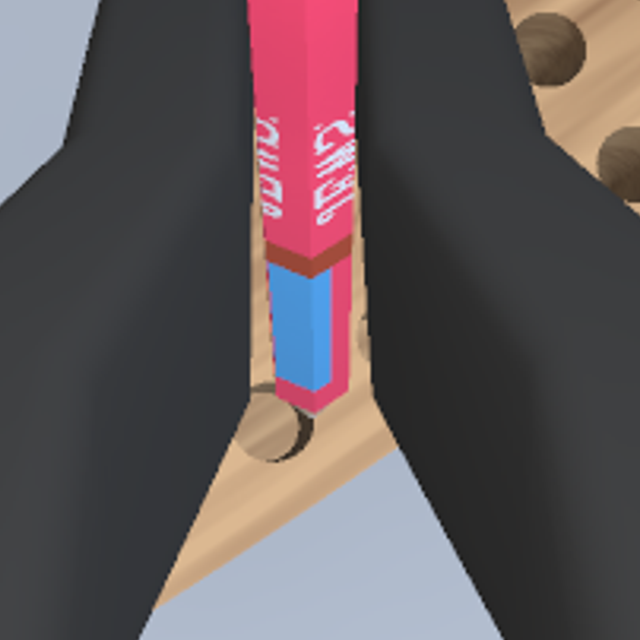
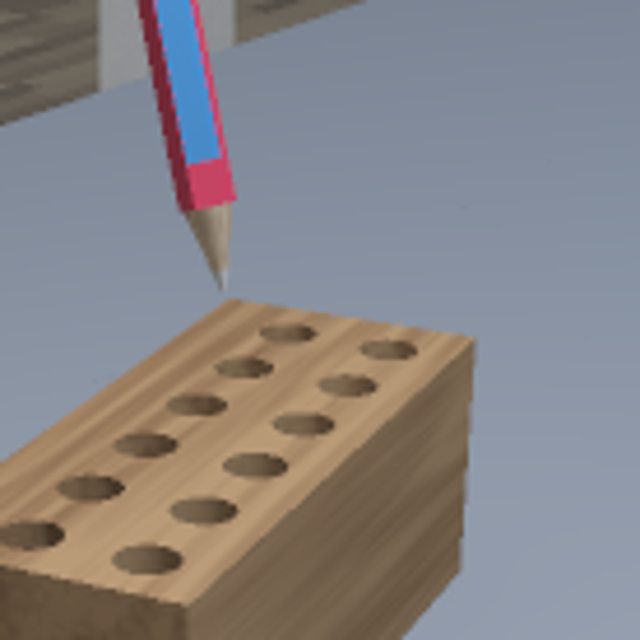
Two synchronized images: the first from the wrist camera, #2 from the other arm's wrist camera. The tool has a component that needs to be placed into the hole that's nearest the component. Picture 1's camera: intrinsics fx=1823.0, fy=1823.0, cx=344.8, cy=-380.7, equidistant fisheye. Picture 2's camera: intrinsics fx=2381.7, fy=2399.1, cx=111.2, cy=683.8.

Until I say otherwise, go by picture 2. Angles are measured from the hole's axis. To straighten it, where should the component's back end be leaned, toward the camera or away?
It should be leaned toward the camera.
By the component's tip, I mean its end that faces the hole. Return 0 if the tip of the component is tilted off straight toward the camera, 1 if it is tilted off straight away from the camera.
0
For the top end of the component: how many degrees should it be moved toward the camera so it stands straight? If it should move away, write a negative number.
+14°
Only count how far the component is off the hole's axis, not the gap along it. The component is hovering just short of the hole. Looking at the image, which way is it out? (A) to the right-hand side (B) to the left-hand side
A
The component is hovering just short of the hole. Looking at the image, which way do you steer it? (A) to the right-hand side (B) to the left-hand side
B
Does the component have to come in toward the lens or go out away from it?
in
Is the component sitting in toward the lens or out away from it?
out
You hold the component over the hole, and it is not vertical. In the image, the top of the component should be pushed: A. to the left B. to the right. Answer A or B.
B
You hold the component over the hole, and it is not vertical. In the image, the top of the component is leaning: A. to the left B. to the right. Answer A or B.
A
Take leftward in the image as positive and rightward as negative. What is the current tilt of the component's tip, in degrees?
-12°
